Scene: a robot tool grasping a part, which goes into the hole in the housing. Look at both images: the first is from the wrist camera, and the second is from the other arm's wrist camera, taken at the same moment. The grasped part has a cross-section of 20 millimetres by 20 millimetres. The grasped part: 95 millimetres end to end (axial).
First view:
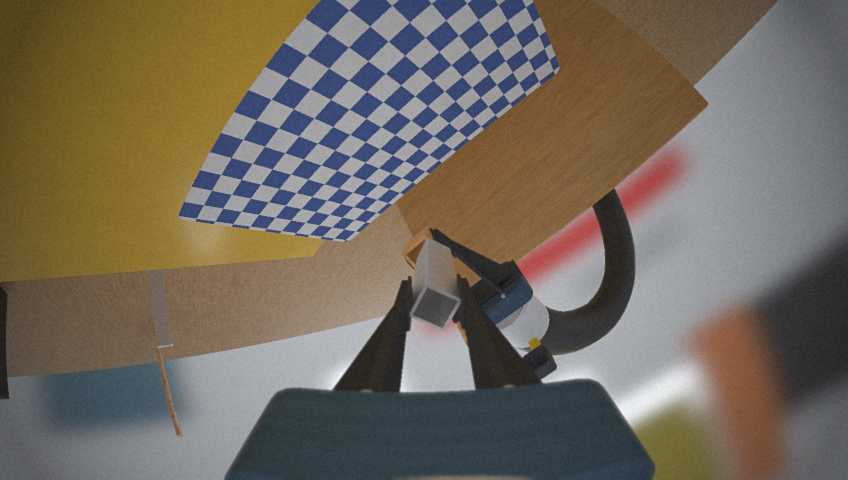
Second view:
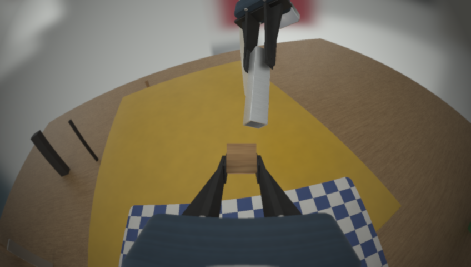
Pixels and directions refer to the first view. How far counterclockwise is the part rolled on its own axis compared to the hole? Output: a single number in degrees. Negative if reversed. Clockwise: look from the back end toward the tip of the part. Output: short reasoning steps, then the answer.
Across its tip, its midline runs from (421, 248) to (444, 259)
Matched to the hole, that would run from (424, 244) to (441, 263)
So it's rolled about 22° counterclockwise
=> 22
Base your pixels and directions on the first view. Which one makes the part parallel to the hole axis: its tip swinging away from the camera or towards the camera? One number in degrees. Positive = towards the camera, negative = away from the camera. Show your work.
Tip at (433, 254)
50 mm back along its center line: (434, 276)
If it were straight, that would be at (427, 282)
The difference has a component of 6.7 px towards the camera
At about 1.45 px/mm, that's 6.7 / 1.45 = 4.6 mm
Its back end leans asin(4.6 / 50) = 5° that way, so its tip points away from the camera
=> 5
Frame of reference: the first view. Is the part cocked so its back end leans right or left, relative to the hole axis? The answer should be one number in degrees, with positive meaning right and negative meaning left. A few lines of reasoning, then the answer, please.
Tip at (433, 254)
50 mm back along its center line: (434, 276)
If it were straight, that would be at (427, 282)
The difference has a component of 5.1 px right
At about 1.6 px/mm, that's 5.1 / 1.6 = 3.2 mm
Its back end leans asin(3.2 / 50) = 4° that way, so its tip points left
=> 4
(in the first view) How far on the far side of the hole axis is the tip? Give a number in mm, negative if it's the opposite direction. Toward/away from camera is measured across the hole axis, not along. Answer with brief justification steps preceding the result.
The first view: tip at (433, 254), hole at (423, 256)
The second view: tip at (254, 124), hole at (241, 146)
Let g be the gap along the axis, d the offset away from the first view's camera, and s the offset to the right in the first view
s ≈ 7.3 mm
In the first view it looks -3.4 mm out along the axis: 0.37 g + 0.93 d - 0.03 s = -3.4
In the second view it looks 21.6 mm out along the axis: 0.98 g + 0.11 d + 0.16 s = 21.6
Solving: g = 22.2 mm, d = -12.3 mm
=> -12.3
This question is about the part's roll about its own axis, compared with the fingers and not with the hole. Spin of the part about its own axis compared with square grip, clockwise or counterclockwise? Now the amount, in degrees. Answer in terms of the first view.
28° clockwise
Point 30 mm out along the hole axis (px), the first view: (419, 270)
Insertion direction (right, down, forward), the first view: [0.10, -0.31, 0.95]
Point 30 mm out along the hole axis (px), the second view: (241, 117)
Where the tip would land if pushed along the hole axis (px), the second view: (255, 146)
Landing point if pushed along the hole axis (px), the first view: (435, 245)
